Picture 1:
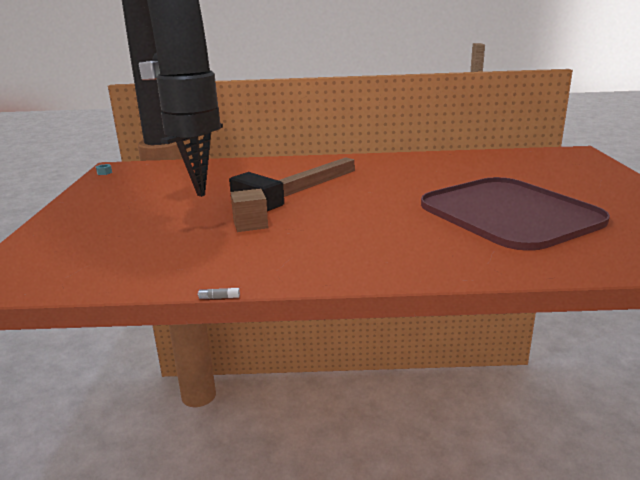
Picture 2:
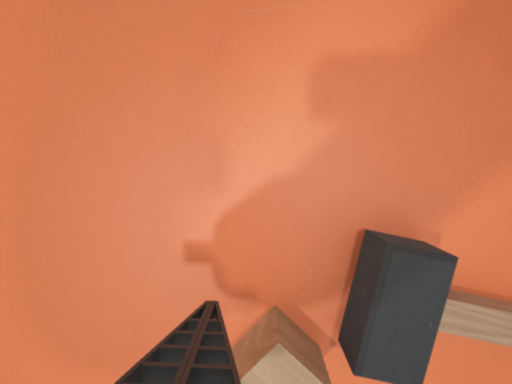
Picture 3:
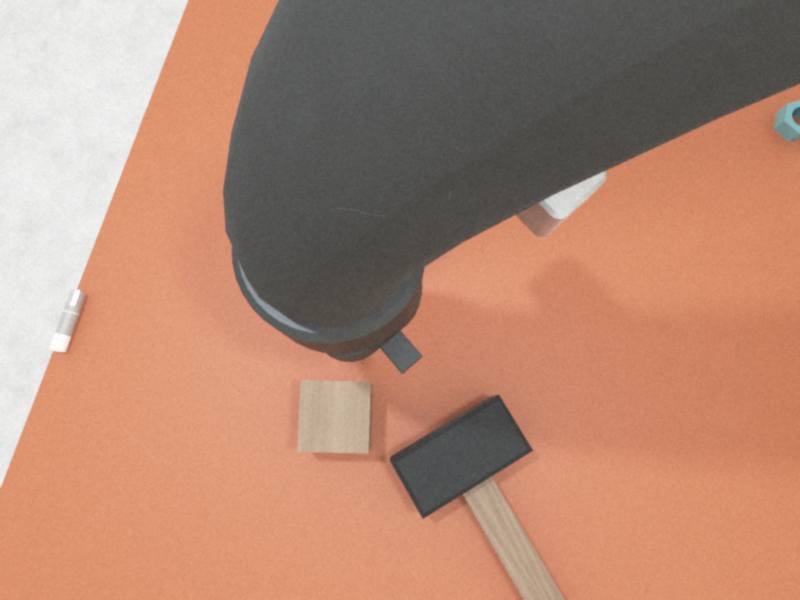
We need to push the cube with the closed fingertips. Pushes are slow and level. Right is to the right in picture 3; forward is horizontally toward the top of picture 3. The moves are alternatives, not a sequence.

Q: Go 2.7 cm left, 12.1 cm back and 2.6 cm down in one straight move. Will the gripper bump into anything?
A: Yes.

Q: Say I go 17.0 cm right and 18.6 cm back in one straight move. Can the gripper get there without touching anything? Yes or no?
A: Yes

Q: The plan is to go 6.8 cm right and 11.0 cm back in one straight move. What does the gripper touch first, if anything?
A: Nothing

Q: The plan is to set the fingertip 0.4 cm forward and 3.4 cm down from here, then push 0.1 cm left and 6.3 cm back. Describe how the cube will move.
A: It slides, and turns clockwise by about 40° (seen from above).

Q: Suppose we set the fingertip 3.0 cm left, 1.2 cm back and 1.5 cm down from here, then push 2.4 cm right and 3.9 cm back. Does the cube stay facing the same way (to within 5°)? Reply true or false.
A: false

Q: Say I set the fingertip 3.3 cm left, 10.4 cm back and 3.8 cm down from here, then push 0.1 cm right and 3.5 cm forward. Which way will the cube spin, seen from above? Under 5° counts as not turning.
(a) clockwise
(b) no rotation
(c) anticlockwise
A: a

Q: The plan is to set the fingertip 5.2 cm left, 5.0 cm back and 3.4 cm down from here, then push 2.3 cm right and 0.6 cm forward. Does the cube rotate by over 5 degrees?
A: Yes

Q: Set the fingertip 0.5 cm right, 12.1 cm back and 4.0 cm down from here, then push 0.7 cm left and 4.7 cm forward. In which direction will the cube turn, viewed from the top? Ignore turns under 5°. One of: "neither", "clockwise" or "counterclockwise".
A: counterclockwise

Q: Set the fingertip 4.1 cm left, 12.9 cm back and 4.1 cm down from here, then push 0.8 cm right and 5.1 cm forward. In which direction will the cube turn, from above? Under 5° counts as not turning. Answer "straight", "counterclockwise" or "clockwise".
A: clockwise
